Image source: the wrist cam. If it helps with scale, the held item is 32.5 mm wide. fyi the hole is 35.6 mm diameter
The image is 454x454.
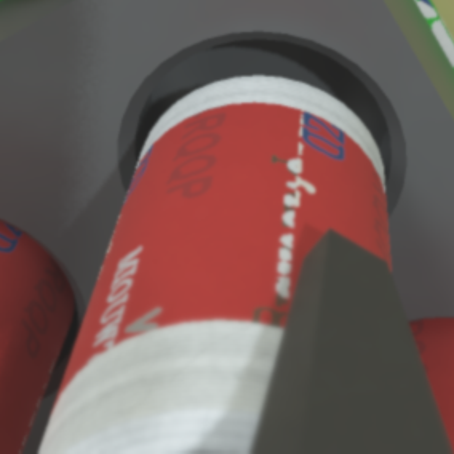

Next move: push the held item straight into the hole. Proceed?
Yes. It's lined up and straight, so slide it straight in.
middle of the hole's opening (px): (262, 163)
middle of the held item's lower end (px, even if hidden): (263, 176)
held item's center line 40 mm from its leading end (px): (235, 397)
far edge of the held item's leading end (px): (251, 261)
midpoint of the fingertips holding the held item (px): (239, 374)
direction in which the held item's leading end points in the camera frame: [-0.03, -0.45, 0.89]
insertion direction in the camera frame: [-0.02, -0.44, 0.90]
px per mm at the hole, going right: 7.3
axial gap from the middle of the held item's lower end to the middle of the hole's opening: 0.0031 m
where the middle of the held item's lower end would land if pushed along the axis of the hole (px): (265, 164)
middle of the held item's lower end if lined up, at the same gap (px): (261, 175)
